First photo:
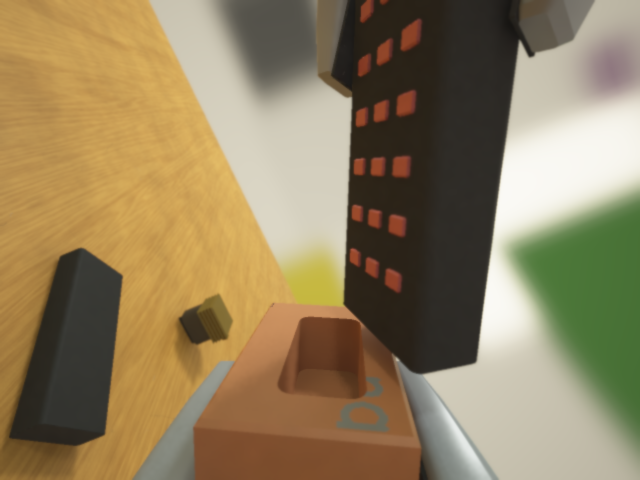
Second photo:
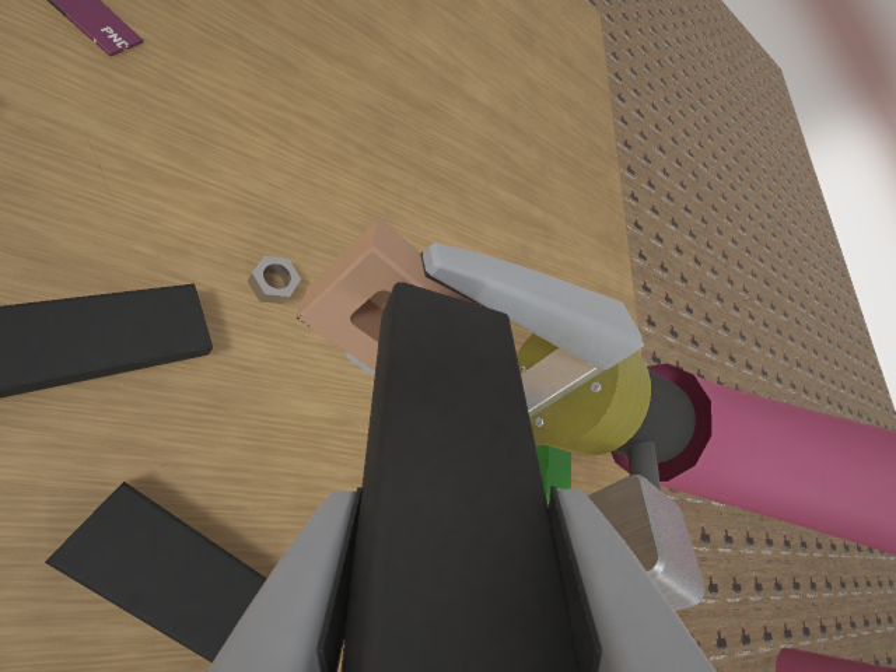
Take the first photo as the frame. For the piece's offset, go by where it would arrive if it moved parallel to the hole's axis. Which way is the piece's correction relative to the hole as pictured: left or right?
Left
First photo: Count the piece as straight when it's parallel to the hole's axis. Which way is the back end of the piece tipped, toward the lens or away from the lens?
Toward the lens
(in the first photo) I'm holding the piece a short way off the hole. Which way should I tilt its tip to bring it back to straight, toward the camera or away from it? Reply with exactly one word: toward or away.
toward
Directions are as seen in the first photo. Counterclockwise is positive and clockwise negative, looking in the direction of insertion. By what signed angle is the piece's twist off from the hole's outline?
+24°
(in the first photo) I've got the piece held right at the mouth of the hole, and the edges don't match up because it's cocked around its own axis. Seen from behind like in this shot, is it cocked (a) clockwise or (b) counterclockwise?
b
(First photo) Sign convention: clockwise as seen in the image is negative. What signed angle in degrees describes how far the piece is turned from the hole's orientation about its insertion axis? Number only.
24
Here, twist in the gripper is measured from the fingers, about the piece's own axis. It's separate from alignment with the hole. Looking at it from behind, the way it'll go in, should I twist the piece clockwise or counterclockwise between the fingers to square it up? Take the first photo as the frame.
counterclockwise
